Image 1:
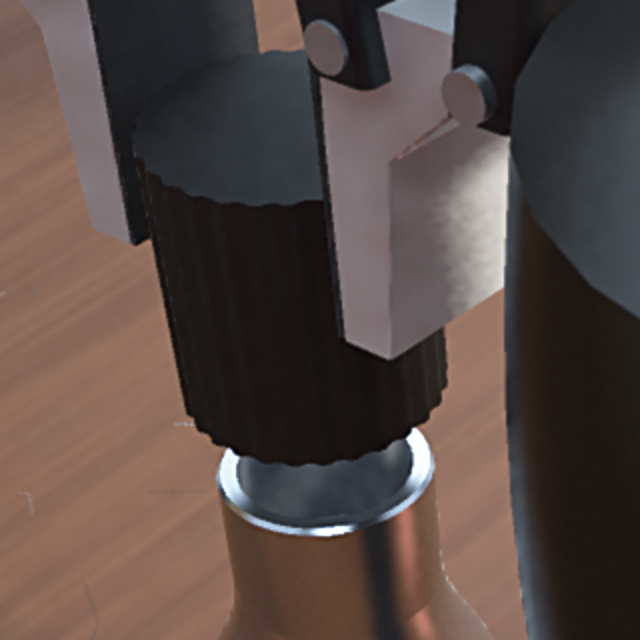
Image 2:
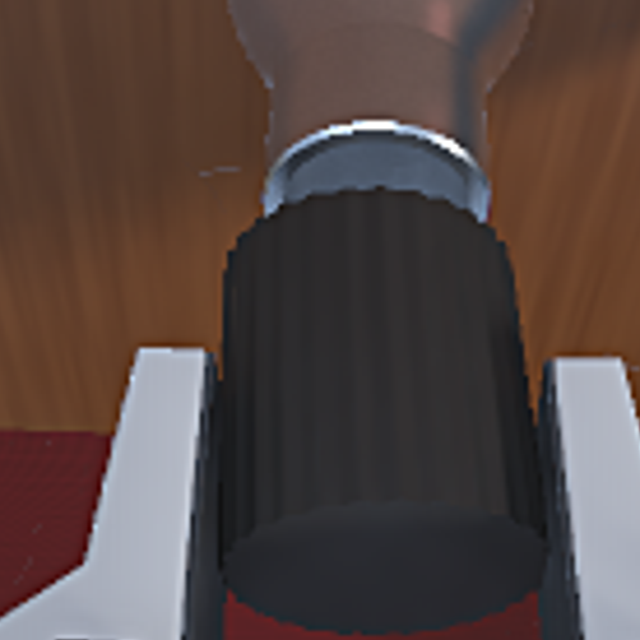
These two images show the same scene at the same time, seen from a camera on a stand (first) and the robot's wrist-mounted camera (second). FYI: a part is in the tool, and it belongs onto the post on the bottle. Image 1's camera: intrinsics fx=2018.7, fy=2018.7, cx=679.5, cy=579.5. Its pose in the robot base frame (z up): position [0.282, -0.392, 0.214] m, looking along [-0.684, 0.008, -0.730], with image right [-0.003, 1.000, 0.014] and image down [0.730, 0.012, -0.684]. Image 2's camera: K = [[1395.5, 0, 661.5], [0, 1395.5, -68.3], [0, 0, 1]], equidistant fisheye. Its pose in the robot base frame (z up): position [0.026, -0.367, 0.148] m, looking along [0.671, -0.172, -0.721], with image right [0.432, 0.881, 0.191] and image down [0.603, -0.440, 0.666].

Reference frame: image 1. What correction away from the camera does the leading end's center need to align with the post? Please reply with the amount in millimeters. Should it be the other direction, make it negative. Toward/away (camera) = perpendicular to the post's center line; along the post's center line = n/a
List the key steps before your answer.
Image 1: leading end at [316, 380], post at [325, 463]
Image 2: leading end at [368, 279], post at [377, 208]
Let g be the gap along the axis, d the offset away from image 1's camera, and s the offset to the right in image 1
s ≈ 0.1 mm
In image 1 it looks 8.9 mm out along the axis: 0.8 g + 0.6 d = 8.9
In image 2 it looks 6.9 mm out along the axis: 0.74 g - 0.46 d - 0.49 s = 6.9
Solving: g = 10.2 mm, d = 1.3 mm
Final answer: -1.3
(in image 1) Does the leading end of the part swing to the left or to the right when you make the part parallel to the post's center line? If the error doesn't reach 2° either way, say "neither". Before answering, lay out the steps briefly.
Leading end at [316, 380]
30 mm back along its center line: [282, 134]
If it were straight, that would be at [284, 124]
The difference has a component of 3.6 px to the left
At about 10.56 px/mm, that's 3.6 / 10.56 = 0.3 mm
Its back end leans asin(0.3 / 30) = 1° that way, so its leading end points to the right
Final answer: neither
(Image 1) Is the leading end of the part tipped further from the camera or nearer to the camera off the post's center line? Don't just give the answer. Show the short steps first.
If it were straight, the part would be seen about 56° from end-on
It's seen about 52° from end-on
Its back end leans 56 - 52 = 4° nearer to the camera, so its leading end points further from the camera
Final answer: further
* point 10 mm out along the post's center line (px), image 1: [316, 388]
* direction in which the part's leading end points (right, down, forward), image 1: [-0.02, 0.72, 0.70]
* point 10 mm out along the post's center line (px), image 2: [377, 284]
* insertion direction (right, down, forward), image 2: [-0.14, -0.59, 0.79]
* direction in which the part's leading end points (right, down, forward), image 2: [-0.17, -0.64, 0.75]
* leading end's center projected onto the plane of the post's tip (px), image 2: [369, 202]
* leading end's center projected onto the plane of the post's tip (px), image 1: [325, 457]
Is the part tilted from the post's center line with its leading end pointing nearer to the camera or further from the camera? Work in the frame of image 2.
nearer
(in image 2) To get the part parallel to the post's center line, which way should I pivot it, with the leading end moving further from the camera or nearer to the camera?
further
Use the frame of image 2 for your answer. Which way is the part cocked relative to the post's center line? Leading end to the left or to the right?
left
